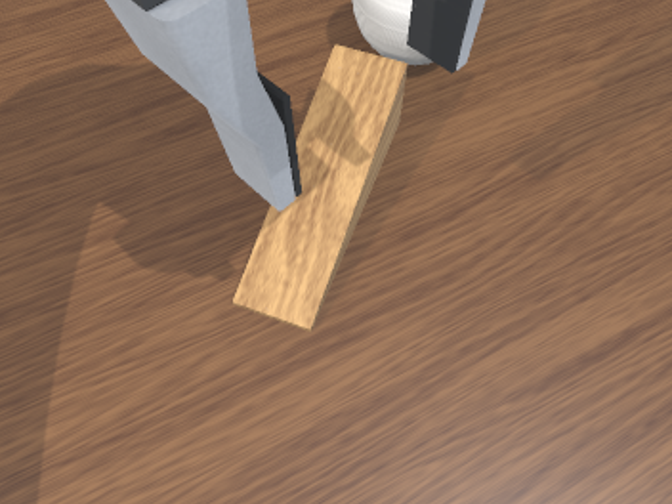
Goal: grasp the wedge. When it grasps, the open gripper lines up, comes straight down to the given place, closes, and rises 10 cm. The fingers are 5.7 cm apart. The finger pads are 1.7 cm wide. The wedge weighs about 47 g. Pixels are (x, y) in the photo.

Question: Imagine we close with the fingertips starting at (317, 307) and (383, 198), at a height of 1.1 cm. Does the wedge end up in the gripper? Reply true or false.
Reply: false
